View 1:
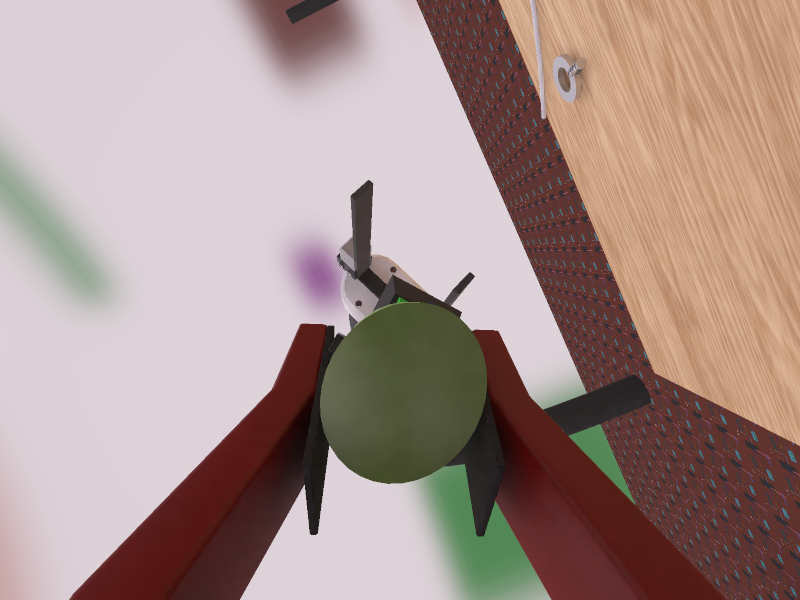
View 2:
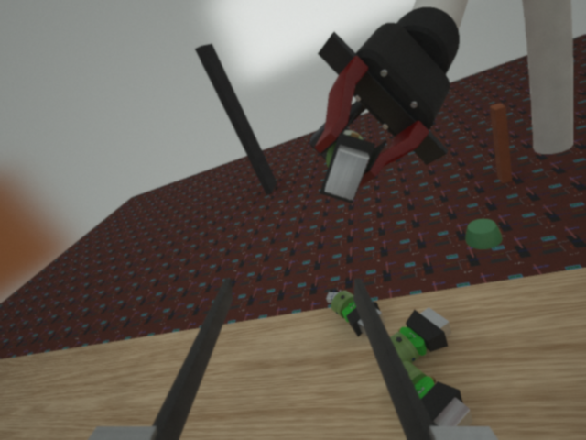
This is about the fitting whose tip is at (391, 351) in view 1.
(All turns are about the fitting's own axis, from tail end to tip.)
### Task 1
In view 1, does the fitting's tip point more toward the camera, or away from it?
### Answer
Away
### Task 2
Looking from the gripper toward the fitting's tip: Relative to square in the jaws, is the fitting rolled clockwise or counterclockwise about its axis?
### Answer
Clockwise
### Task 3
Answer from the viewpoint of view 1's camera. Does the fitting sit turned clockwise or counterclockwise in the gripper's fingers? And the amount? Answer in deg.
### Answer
Clockwise, 26°
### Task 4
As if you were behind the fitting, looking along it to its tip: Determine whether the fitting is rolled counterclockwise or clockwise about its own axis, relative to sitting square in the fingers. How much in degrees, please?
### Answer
Clockwise, 26°
